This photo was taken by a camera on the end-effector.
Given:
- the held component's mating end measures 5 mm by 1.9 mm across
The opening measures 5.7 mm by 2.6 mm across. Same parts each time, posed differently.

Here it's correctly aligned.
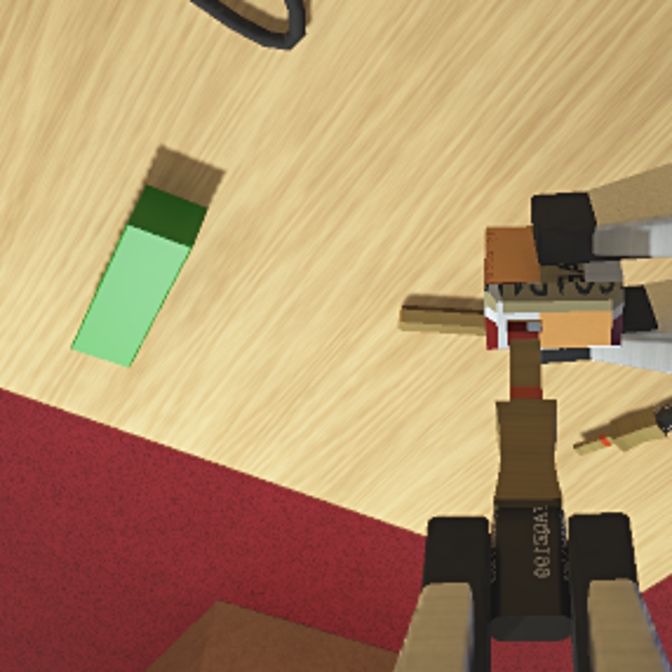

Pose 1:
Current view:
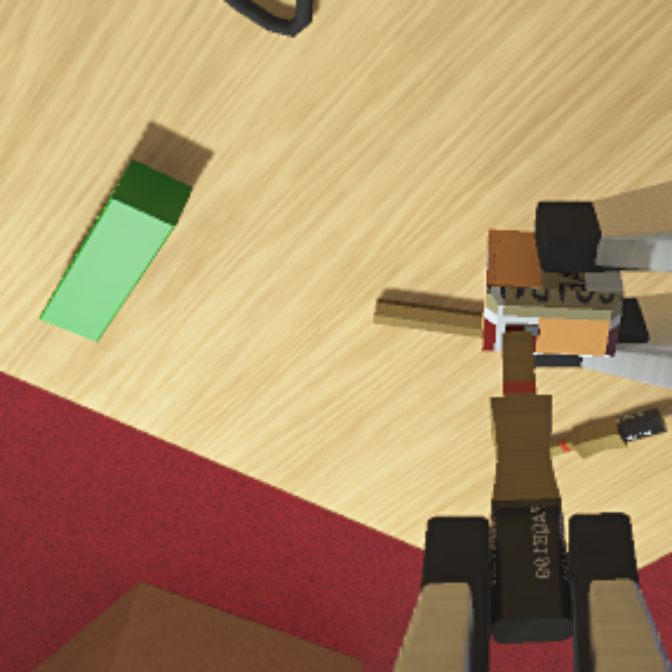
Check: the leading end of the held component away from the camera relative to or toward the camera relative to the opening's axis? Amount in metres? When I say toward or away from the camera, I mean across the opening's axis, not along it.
Toward, 0.004 m

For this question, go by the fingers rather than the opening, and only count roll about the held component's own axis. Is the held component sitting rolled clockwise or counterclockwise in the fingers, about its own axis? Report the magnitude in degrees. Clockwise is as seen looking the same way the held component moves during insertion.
0°

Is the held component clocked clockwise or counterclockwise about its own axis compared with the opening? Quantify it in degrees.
Counterclockwise, 5°

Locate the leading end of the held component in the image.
(516, 335)

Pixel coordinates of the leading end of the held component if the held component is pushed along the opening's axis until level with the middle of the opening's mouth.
(516, 313)

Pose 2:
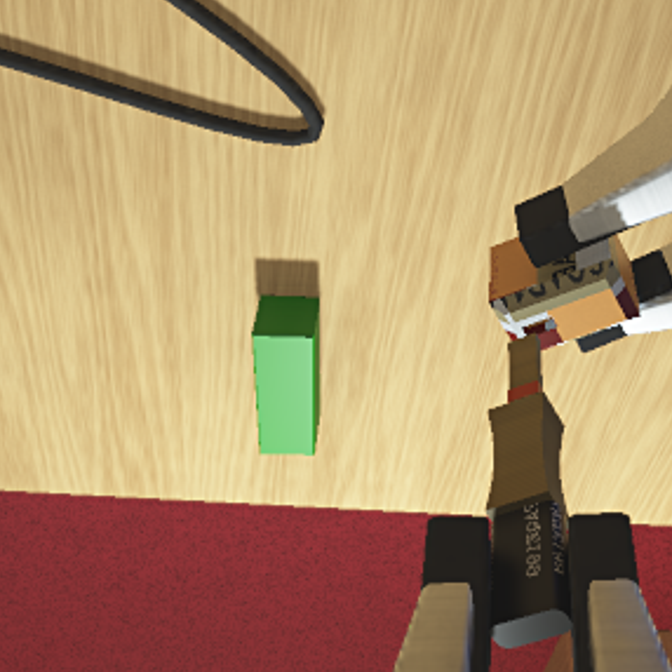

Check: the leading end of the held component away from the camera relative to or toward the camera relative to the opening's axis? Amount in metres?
Toward, 0.007 m

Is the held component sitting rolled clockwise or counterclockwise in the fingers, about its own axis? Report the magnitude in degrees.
Counterclockwise, 23°

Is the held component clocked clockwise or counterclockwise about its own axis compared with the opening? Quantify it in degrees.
0°

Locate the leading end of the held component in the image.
(524, 341)

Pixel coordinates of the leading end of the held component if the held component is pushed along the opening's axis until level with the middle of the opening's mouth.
(523, 298)

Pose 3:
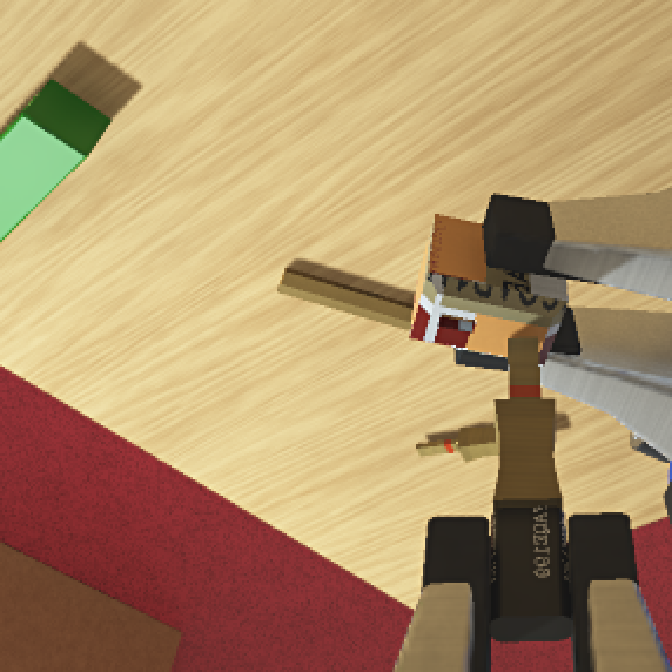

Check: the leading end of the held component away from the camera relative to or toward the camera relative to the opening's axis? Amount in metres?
Away, 0.003 m

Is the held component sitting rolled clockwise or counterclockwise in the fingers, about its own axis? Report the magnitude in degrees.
0°

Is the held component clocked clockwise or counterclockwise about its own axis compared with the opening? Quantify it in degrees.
Counterclockwise, 16°

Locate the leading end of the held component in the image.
(523, 341)

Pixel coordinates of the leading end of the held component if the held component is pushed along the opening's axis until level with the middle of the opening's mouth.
(523, 341)

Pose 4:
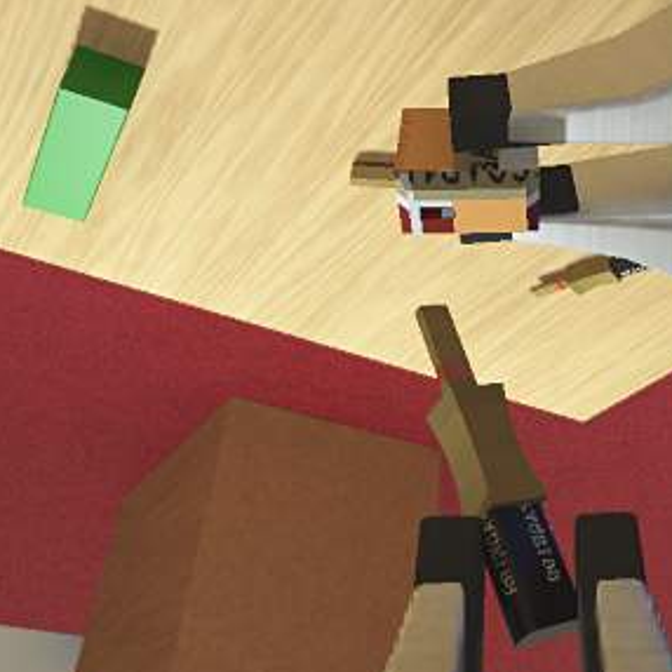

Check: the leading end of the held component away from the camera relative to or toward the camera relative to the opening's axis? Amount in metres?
Away, 0.005 m

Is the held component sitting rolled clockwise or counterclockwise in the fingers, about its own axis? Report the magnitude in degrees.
Clockwise, 31°

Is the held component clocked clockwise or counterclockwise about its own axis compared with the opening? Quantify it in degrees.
Clockwise, 30°

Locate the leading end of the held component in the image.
(430, 308)

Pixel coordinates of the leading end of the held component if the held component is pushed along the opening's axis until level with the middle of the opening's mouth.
(436, 235)

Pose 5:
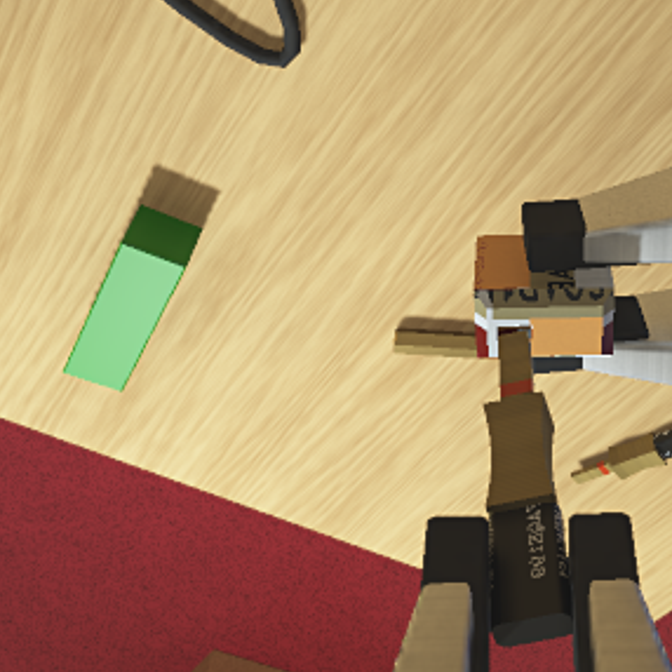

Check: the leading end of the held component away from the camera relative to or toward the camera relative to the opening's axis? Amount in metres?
Toward, 0.002 m

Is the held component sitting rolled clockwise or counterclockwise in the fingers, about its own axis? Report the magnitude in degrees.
Counterclockwise, 12°

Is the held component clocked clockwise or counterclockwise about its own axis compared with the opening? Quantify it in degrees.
Counterclockwise, 12°

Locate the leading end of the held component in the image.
(513, 336)

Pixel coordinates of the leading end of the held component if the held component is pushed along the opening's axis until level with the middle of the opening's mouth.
(513, 324)

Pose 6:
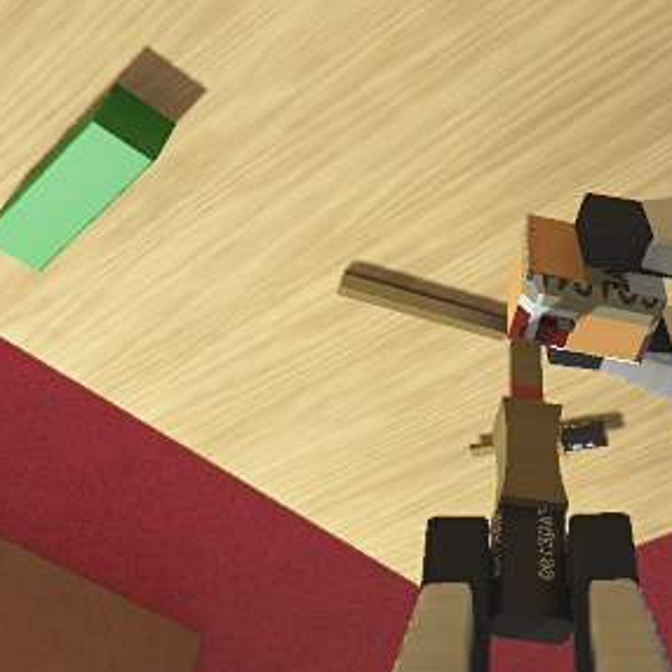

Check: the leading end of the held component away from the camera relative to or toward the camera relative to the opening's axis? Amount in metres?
Away, 0.004 m

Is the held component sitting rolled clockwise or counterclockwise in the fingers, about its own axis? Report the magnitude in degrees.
Clockwise, 14°

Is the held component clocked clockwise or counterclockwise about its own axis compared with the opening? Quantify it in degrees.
Counterclockwise, 2°

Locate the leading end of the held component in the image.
(524, 343)

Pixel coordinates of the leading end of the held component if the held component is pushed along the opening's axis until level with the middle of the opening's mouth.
(524, 342)

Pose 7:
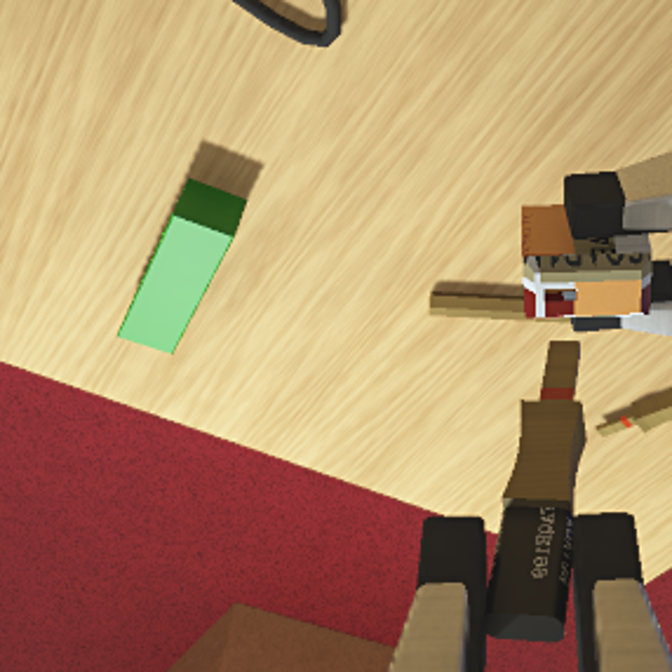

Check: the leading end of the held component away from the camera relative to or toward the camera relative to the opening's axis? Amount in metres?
Toward, 0.003 m

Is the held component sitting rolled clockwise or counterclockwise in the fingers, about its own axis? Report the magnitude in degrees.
Counterclockwise, 6°

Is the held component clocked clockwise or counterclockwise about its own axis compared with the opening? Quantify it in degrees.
Counterclockwise, 6°

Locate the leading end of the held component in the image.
(565, 344)

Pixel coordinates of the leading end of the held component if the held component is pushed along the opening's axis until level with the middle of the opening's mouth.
(560, 280)
